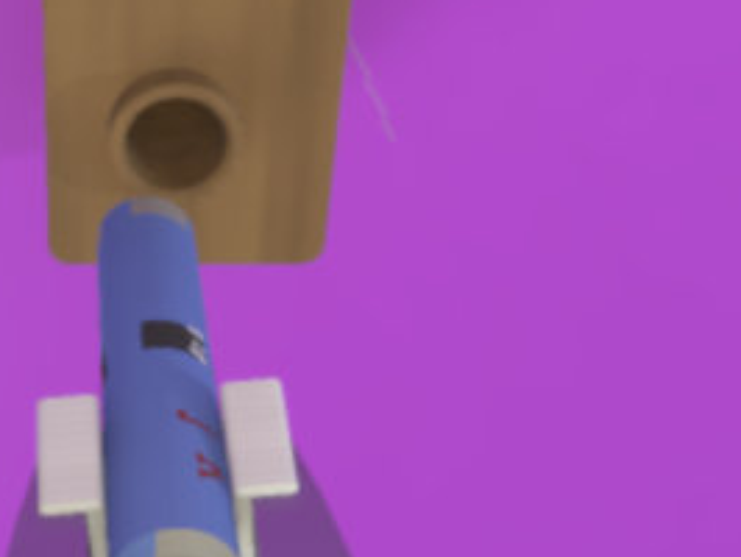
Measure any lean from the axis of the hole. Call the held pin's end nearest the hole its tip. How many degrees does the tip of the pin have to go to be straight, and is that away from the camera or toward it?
5°, toward the camera

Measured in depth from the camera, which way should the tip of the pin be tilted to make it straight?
Toward the camera

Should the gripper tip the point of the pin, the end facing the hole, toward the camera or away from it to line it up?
Toward the camera

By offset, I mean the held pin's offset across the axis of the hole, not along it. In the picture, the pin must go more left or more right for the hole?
More right

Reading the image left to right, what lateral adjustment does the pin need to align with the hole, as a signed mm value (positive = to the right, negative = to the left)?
+4.6 mm

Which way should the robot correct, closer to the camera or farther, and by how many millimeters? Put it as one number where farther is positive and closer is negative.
-7.9 mm
